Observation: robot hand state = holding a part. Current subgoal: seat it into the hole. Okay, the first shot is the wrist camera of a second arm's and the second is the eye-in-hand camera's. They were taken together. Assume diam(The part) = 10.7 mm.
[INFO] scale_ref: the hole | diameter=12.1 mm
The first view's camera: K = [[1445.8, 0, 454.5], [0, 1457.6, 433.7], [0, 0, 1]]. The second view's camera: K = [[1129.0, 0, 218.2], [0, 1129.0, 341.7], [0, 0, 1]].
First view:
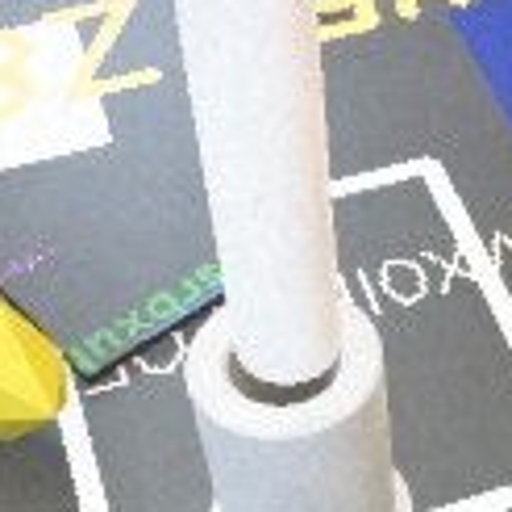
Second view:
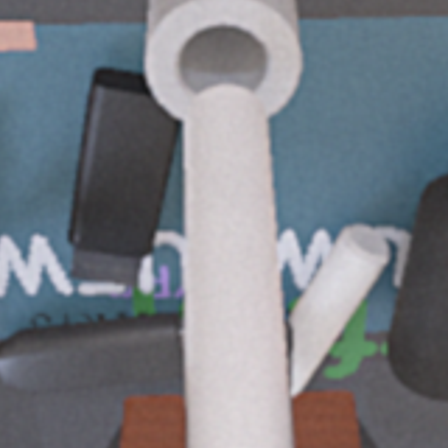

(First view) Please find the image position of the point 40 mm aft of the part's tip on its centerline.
(248, 25)
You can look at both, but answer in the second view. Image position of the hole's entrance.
(223, 67)
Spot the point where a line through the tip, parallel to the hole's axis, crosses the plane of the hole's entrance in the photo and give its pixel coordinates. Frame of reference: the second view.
(225, 90)
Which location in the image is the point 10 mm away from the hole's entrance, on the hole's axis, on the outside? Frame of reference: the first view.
(272, 291)
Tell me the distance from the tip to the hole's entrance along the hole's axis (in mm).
5.4 mm
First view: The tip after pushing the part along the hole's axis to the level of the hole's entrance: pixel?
(295, 382)
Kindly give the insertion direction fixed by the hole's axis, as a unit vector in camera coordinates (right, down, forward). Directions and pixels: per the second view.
[-0.01, -0.72, 0.70]
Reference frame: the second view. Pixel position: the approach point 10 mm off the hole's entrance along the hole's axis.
(224, 110)
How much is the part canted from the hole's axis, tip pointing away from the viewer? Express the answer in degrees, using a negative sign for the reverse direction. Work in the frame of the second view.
-3
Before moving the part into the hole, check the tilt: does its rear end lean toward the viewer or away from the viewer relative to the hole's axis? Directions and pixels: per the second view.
away
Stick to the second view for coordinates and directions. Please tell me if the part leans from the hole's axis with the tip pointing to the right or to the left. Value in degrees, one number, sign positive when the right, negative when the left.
-1
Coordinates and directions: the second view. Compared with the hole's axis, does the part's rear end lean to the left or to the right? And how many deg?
right, 1 degree
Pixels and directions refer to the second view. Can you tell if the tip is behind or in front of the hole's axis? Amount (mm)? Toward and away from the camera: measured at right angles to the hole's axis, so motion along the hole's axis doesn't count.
behind, 3.6 mm
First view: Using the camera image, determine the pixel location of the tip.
(289, 347)
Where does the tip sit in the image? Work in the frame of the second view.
(225, 113)
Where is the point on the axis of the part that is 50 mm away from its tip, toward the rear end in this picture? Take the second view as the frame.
(238, 412)
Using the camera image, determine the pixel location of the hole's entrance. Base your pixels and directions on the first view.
(283, 357)
